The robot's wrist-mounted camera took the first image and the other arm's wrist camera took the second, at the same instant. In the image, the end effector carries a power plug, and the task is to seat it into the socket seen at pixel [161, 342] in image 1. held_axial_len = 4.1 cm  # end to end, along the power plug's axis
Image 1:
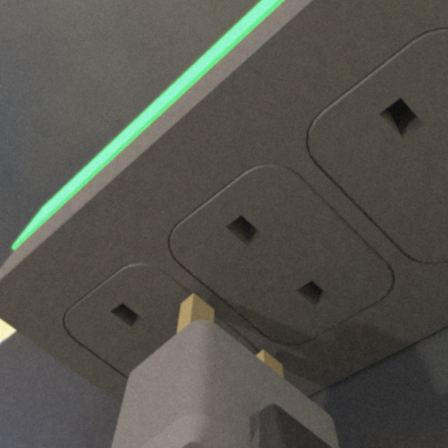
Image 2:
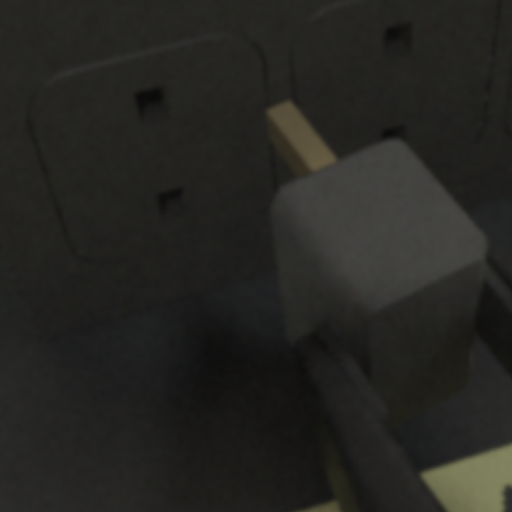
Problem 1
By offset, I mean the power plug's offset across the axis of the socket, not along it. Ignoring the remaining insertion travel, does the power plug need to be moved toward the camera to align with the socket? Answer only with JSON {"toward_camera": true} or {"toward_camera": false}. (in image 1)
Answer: {"toward_camera": false}

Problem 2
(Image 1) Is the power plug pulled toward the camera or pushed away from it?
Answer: pulled

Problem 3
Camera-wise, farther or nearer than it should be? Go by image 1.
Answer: Nearer

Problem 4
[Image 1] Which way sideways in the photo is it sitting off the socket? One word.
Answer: right

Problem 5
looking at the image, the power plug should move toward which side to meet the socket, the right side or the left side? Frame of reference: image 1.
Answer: the left side

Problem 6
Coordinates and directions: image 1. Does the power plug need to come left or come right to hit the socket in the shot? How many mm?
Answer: Left, 15.9 mm

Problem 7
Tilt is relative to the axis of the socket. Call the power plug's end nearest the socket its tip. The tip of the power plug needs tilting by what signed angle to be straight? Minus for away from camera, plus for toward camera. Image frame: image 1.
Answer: +8°

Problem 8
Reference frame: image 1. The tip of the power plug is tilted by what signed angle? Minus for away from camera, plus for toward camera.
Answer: -8°

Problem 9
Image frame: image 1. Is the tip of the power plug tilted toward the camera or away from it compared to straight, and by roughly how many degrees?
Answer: Away from the camera, 8°

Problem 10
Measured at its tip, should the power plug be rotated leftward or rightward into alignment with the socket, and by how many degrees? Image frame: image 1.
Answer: Rightward, 5°

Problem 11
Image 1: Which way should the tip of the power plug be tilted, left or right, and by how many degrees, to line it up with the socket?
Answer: Right, 5 degrees
